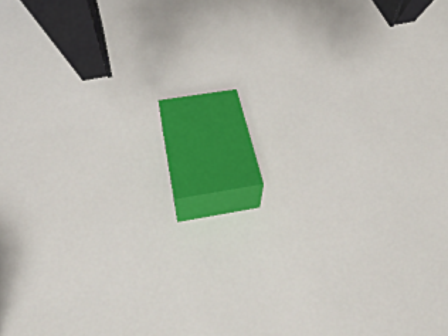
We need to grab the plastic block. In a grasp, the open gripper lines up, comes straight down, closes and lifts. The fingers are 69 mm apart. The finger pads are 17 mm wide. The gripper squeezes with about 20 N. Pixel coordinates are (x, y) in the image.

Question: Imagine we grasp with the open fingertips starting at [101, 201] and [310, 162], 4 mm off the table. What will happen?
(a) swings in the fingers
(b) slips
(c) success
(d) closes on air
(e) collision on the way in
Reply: c
